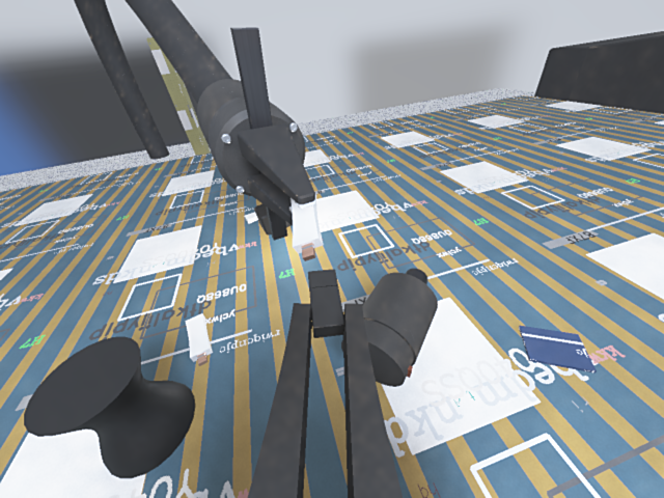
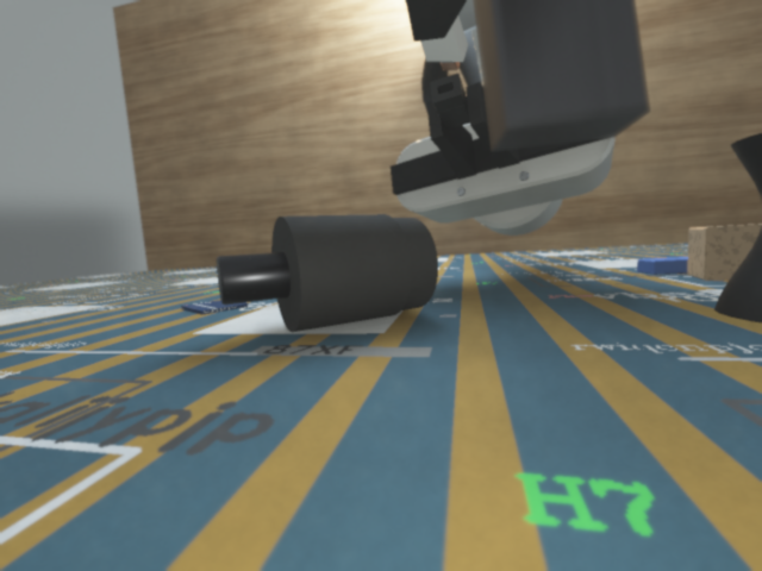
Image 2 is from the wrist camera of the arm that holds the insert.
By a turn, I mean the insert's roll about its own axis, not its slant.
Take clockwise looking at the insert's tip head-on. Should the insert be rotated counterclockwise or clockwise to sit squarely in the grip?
clockwise
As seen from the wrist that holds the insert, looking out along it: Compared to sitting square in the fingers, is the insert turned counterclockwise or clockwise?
clockwise
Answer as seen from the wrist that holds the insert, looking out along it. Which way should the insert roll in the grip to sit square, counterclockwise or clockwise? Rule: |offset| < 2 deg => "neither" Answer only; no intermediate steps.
counterclockwise
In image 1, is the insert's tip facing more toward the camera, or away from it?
toward
